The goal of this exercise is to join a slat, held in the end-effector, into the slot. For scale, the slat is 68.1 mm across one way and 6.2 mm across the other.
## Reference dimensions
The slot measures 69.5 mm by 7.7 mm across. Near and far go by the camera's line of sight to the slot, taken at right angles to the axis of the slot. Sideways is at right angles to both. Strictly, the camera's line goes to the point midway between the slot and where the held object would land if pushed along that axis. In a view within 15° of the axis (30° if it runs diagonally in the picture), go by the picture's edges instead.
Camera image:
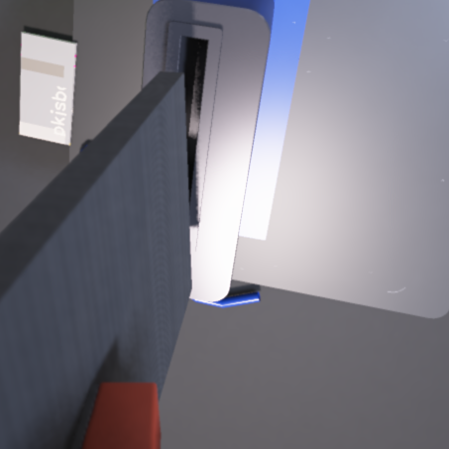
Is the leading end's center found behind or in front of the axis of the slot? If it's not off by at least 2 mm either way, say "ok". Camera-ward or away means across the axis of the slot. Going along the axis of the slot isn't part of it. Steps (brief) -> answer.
Leading end at (177, 189), slot at (183, 149)
Gap along the axis ≈ 14.5 mm
Pushed straight in, it lands at (188, 164)
Its miss has a component of 11.7 px away from the viewer
Scale that way ≈ 2.88 px/mm
Offset = 11.7 / 2.88 = 4.1 mm
=> Behind
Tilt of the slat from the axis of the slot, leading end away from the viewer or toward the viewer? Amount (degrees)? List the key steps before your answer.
If it were straight, the slat would be seen about 34° from end-on
It's seen about 35° from end-on
Its rear end leans 35 - 34 = 1° away from the viewer, so its leading end points toward the viewer
=> Toward, 1°
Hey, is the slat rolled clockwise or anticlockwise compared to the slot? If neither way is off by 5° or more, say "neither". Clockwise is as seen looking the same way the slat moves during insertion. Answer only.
Anticlockwise
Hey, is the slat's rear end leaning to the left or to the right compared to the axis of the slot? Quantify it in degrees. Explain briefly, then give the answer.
Leading end at (177, 189)
50 mm back along its center line: (104, 346)
If it were straight, that would be at (113, 345)
The difference has a component of 7.3 px to the left
At about 5.82 px/mm, that's 7.3 / 5.82 = 1.3 mm
Its rear end leans asin(1.3 / 50) = 1° that way, so its leading end points to the right
=> Left, 1°
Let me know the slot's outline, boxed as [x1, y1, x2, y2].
[162, 35, 208, 244]
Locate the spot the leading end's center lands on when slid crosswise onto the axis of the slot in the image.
(172, 173)
